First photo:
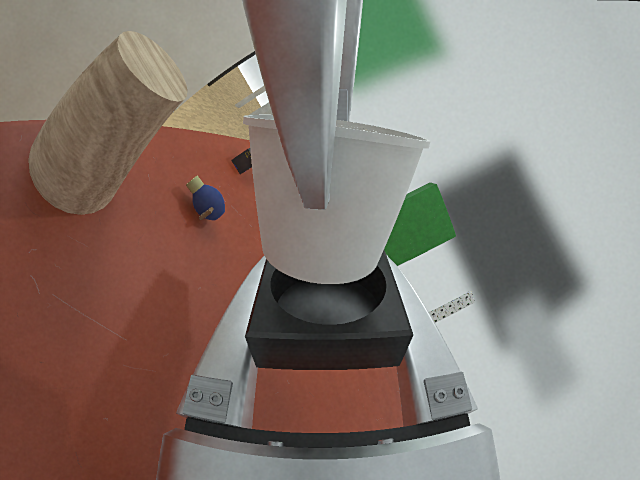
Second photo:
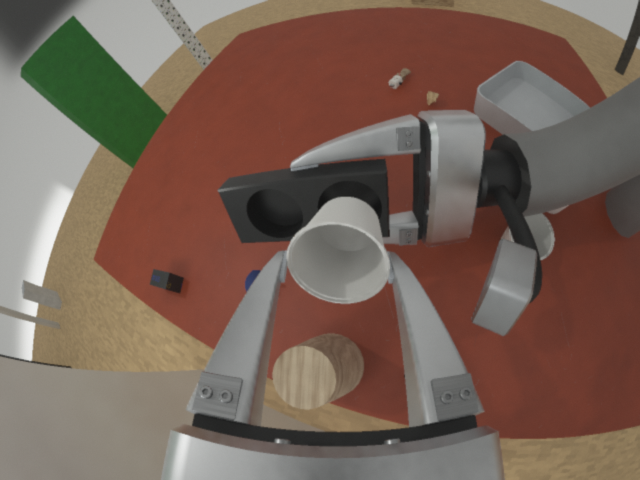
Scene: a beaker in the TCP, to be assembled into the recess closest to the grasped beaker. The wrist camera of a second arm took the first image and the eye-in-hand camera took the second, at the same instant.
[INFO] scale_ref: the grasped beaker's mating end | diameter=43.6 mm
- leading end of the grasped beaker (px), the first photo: (321, 246)
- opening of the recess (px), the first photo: (328, 279)
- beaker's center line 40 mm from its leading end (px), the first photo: (335, 137)
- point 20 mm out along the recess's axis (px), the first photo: (329, 237)
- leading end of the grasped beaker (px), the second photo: (347, 225)
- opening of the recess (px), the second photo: (349, 209)
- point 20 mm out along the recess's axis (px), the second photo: (347, 226)
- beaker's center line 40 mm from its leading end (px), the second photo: (338, 262)
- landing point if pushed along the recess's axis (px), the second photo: (349, 213)
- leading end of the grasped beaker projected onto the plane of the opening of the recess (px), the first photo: (321, 278)
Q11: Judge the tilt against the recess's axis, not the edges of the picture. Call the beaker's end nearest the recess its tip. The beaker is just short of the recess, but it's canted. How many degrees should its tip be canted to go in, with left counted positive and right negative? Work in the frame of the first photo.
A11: -6°
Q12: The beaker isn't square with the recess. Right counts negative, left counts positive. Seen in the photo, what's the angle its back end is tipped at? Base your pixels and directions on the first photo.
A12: -6°
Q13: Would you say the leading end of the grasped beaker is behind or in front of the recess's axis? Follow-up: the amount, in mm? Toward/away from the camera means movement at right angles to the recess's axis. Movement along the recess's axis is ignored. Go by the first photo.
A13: behind, 1 mm
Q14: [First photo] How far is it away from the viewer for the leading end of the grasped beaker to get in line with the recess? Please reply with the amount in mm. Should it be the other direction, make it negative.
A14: -1
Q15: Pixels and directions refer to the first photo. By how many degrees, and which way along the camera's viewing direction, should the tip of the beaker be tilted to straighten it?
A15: 3° away from the camera
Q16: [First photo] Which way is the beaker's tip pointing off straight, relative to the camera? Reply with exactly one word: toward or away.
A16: toward
